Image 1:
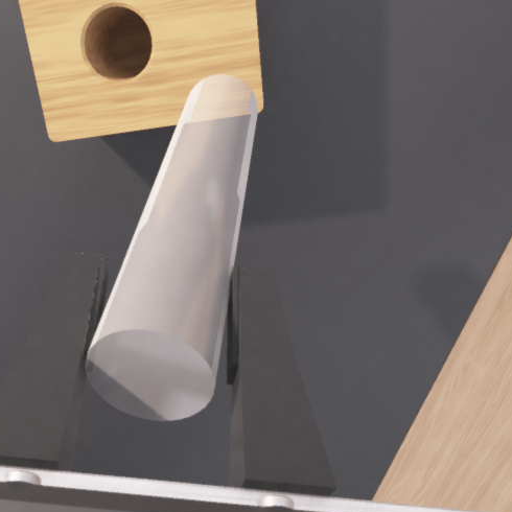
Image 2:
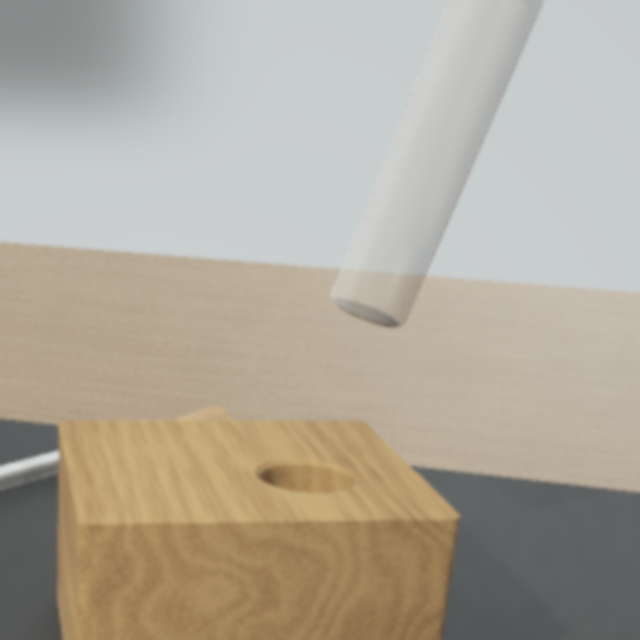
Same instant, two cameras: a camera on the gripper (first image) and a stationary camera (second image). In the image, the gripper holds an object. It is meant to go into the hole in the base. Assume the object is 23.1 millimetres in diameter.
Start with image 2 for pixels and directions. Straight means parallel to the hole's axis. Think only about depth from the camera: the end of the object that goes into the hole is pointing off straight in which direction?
Away from the camera
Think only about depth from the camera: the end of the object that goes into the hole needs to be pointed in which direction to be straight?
Toward the camera
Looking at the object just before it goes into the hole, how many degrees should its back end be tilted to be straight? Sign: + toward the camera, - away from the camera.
-2°
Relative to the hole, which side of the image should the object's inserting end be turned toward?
Right
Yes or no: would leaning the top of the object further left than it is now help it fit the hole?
yes
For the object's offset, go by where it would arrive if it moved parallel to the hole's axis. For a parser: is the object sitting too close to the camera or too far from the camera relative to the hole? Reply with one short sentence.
It is too far from the camera.
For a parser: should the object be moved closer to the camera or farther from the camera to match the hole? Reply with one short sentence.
It should be moved closer to the camera.
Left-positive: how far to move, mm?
12.1 mm
